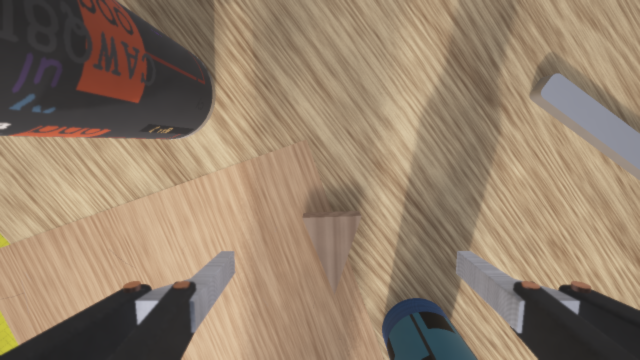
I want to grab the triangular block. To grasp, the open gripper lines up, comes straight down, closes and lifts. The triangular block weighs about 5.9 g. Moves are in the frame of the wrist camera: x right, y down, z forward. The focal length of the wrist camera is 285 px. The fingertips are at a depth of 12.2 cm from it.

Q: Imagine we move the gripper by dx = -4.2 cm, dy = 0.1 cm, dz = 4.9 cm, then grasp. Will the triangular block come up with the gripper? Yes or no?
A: No

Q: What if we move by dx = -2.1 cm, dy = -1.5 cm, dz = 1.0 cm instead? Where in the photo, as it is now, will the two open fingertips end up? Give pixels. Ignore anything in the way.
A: (196, 223) and (401, 223)

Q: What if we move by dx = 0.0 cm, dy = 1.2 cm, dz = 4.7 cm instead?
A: (258, 259) and (418, 259)

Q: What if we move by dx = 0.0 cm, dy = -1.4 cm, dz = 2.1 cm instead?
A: (247, 222) and (436, 222)

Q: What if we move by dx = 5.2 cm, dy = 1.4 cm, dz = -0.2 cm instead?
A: (355, 297) and (581, 297)
